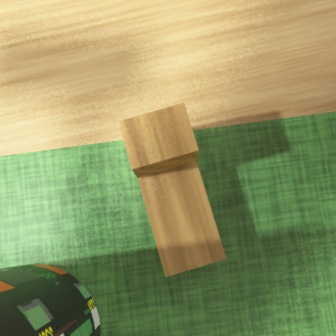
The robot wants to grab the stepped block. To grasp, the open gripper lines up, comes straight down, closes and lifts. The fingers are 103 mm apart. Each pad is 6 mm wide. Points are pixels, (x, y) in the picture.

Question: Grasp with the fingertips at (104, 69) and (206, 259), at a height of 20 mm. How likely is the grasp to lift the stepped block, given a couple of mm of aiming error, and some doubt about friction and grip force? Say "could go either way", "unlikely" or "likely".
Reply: likely
